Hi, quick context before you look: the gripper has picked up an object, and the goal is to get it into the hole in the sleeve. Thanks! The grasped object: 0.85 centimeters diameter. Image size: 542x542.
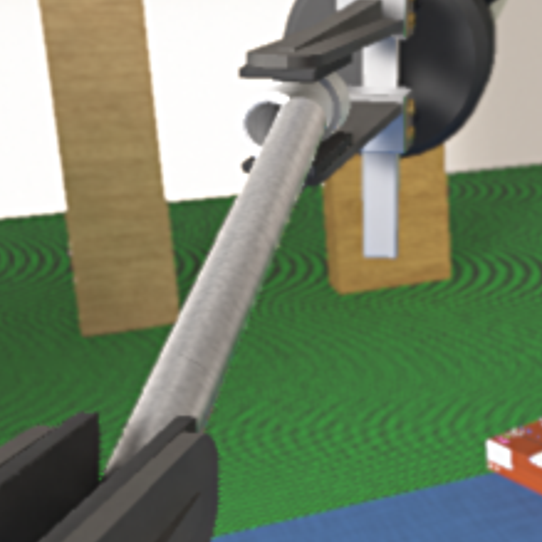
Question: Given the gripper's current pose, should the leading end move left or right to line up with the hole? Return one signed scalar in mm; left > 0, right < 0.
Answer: 7
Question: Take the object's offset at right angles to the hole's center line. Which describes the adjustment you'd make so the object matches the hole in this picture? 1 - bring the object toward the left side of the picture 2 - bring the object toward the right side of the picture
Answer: 1
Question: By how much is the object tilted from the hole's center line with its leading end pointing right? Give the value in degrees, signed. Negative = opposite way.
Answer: 2
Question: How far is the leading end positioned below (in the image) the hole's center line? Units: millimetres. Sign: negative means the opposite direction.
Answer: -2
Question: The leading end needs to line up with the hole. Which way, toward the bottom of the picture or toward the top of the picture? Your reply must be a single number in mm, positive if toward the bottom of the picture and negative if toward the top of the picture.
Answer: 2
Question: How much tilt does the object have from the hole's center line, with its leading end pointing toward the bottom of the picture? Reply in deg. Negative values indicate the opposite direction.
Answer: -22
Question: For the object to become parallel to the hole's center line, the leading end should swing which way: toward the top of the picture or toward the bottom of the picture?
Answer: down
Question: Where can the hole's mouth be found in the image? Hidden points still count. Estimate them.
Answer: [270, 127]
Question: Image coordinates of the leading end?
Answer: [303, 118]
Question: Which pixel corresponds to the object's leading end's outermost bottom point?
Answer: [306, 139]
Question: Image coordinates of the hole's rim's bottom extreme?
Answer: [271, 151]
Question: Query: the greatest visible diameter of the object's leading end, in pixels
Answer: 49 px
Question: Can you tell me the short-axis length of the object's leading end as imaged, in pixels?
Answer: 40 px
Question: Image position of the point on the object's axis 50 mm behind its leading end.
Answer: [222, 300]
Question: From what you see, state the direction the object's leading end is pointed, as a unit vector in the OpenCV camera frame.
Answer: [0.05, -0.61, 0.79]
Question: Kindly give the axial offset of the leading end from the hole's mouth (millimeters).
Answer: 3 mm
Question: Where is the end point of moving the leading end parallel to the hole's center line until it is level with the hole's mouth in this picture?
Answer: [307, 115]
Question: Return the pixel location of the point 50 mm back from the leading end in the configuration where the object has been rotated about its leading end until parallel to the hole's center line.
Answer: [216, 175]
